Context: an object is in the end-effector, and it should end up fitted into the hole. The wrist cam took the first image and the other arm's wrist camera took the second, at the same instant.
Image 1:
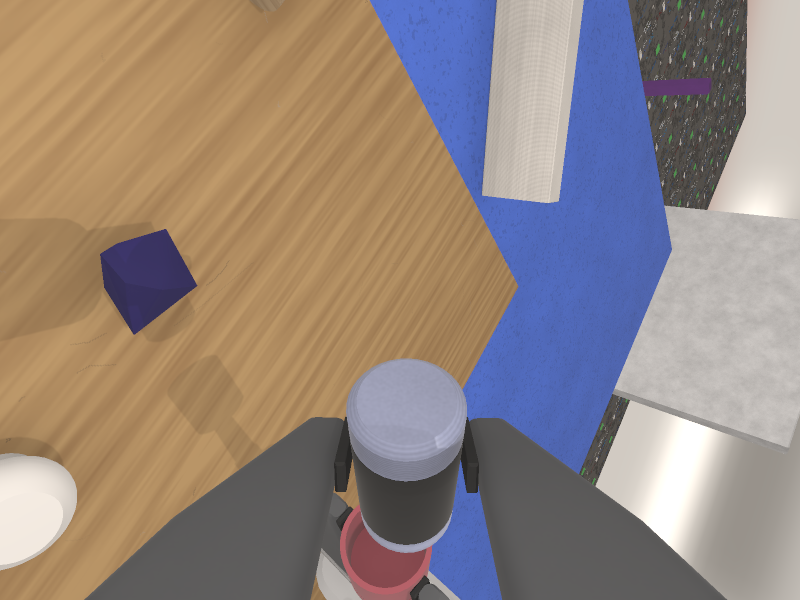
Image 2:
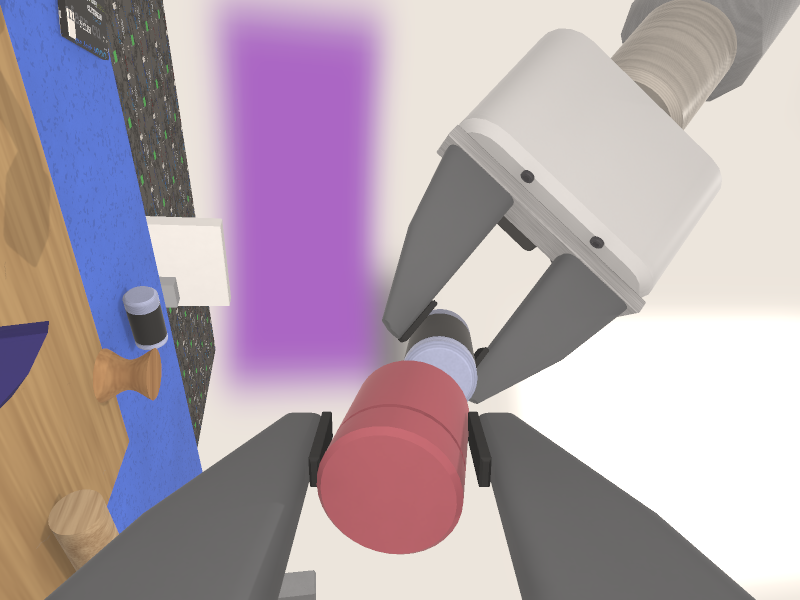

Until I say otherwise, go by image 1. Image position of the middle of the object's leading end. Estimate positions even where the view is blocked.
(406, 507)
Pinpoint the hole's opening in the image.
(386, 541)
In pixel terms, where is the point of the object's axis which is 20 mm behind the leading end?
(406, 468)
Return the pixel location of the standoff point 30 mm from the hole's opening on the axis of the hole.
(382, 509)
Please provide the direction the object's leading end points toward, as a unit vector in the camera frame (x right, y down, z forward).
[0.01, 0.72, 0.70]
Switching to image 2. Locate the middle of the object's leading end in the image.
(438, 380)
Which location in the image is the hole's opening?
(411, 413)
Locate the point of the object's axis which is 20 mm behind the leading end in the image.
(439, 358)
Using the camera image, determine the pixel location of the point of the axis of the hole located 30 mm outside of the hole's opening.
(427, 361)
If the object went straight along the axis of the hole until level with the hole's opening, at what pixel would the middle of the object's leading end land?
(427, 432)
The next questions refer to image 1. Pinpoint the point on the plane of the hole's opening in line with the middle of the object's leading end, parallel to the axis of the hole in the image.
(406, 538)
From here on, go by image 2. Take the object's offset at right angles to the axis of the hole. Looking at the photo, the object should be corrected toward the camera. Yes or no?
Yes
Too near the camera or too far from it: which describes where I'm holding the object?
Too far from it.
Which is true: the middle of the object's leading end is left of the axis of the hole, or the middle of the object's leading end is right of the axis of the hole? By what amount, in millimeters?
4.5 mm right
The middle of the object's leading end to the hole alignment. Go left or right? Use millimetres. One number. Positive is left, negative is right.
4.5
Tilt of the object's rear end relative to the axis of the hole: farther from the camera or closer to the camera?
Farther
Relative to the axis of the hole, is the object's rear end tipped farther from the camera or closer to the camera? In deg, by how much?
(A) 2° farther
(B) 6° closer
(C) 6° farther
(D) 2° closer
C
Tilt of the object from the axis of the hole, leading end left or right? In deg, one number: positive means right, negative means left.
3
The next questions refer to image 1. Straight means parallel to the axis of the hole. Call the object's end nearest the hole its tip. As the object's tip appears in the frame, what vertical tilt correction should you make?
Tip tilted up
